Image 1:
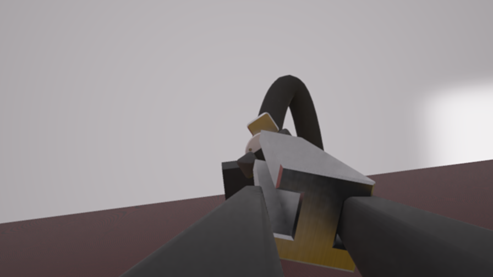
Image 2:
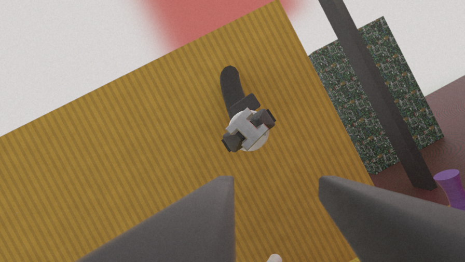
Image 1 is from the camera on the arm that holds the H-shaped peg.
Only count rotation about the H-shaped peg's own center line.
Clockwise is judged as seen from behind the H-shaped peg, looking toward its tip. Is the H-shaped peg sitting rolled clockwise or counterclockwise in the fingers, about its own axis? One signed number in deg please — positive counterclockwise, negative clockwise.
-11.0

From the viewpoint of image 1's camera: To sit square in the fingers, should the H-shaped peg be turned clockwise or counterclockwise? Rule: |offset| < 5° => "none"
Counterclockwise

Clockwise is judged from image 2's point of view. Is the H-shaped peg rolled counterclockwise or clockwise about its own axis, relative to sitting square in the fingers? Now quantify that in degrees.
Counterclockwise, 11.0°

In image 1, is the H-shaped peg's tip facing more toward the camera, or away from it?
Away
